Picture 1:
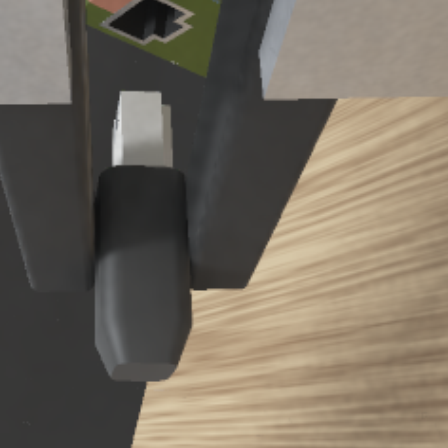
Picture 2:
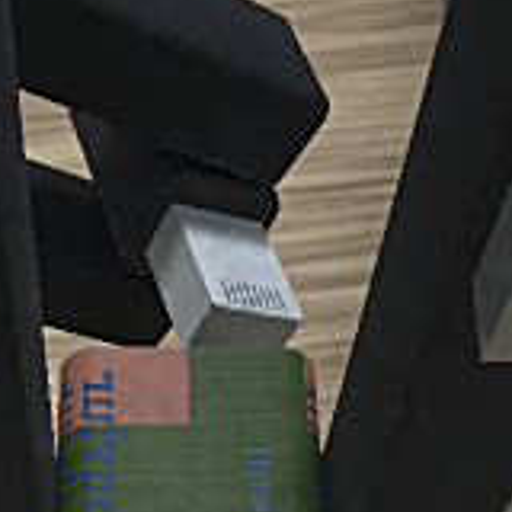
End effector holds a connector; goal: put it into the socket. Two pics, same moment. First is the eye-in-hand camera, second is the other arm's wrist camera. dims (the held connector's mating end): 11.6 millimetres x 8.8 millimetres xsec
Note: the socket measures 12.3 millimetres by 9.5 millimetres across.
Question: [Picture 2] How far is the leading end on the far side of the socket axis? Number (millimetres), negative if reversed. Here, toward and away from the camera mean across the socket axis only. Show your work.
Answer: Picture 2: leading end at x=244, y=336, socket at x=202, y=414
Picture 1: leading end at x=135, y=111, socket at x=145, y=19
Let g be the gap along the axis, d the offset away from picture 2's camera, and s the offset to the right in picture 2
s ≈ 4.6 mm
In picture 2 it looks 7.8 mm out along the axis: 0.78 g - 0.63 d + 0.01 s = 7.8
In picture 1 it looks 14.6 mm out along the axis: 0.87 g + 0.28 d + 0.39 s = 14.6
Solving: g = 13.4 mm, d = 4.2 mm
Final answer: 4.2
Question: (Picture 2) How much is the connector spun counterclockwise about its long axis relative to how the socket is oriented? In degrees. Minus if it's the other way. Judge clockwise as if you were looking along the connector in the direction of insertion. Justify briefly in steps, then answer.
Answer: Across its leading end, its midline runs from x=224, y=366 to x=265, y=304
Matched to the socket, that would run from x=241, y=365 to x=248, y=304
So it's rolled about 26° counterclockwise
Final answer: 26
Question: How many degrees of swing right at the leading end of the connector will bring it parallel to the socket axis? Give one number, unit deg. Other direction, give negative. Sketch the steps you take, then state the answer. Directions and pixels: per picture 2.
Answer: Leading end at x=244, y=336
20 mm back along its center line: x=189, y=204
If it were straight, that would be at x=237, y=197
The difference has a component of 47.9 px left
At about 8.99 px/mm, that's 47.9 / 8.99 = 5.3 mm
Its back end leans asin(5.3 / 20) = 15° that way, so its leading end points right
Final answer: -15
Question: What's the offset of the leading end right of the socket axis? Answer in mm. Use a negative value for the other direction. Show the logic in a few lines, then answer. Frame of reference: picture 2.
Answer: Leading end at x=244, y=336, socket at x=202, y=414
Gap along the axis ≈ 13.3 mm
Pushed straight in, it lands at x=249, y=438
Its miss has a component of 46.4 px right
Scale that way ≈ 10.14 px/mm
Offset = 46.4 / 10.14 = 4.6 mm
Final answer: 4.6
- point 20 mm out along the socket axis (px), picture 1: x=127, y=134
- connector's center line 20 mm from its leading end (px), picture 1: x=138, y=216
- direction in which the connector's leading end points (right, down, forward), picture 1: [0.00, -0.95, 0.32]
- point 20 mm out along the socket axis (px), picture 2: x=197, y=260
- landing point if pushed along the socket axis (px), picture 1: x=147, y=38
